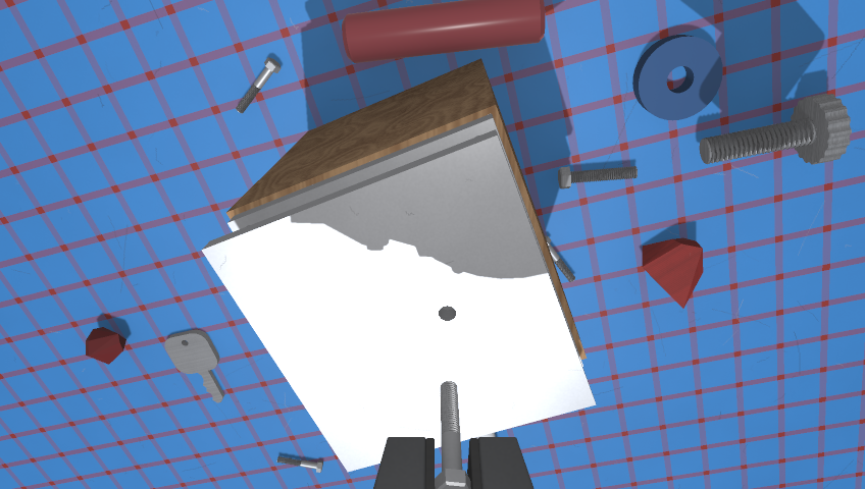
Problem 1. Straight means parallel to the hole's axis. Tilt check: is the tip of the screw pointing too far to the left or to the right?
left

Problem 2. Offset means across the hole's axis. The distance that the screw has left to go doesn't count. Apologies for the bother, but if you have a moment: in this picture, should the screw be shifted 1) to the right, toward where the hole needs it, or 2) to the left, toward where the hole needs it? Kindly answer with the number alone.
2

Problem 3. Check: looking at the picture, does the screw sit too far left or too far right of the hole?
Too far right
